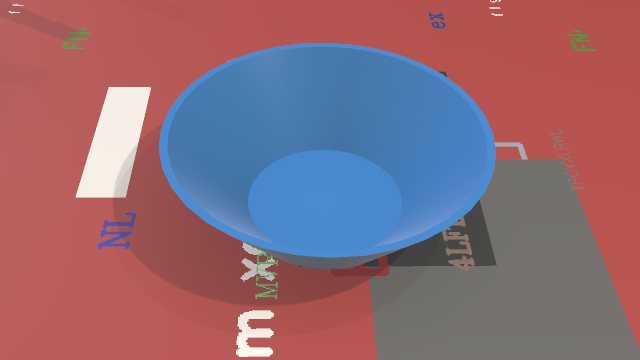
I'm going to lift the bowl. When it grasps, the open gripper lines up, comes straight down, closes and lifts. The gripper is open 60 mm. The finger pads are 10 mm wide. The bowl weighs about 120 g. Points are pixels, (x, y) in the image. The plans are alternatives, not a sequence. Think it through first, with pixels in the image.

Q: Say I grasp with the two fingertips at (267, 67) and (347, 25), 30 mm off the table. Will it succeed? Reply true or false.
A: Way in: a finger hits the bowl at (271, 49).
Answer: false

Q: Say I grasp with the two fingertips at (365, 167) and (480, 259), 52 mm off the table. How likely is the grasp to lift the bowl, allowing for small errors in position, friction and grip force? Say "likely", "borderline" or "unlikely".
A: Way in: clear.
Between the pads: nothing. They close 8 mm short of it.
Answer: unlikely
